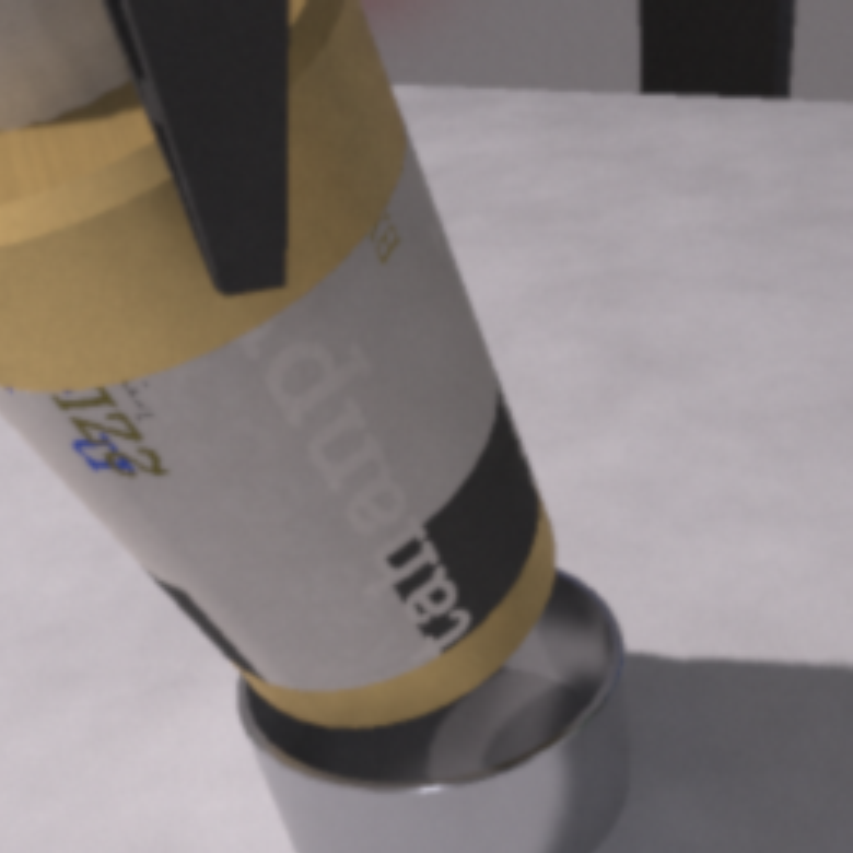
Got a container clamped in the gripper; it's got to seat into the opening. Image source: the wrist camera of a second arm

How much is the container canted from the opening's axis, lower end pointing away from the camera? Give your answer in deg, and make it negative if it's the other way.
14
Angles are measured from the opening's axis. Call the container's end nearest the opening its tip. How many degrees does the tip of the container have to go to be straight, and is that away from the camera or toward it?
14°, toward the camera
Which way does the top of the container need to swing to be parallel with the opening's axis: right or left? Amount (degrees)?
right, 13 degrees
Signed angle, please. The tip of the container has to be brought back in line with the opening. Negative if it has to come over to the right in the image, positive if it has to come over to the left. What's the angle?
13°
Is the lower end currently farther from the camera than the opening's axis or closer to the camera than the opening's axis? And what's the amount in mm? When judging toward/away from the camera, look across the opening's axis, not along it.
farther, 1 mm
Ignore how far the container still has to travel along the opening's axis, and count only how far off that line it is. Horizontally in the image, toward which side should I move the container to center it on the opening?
The right.
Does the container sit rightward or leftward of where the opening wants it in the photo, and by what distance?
Leftward, 3 mm
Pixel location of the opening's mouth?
x=431, y=654
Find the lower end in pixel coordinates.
x=396, y=589
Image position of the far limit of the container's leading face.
x=366, y=488
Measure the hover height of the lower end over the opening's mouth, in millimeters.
13 mm
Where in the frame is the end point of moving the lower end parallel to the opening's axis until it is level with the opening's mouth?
x=412, y=654
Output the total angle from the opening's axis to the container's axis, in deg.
19 degrees
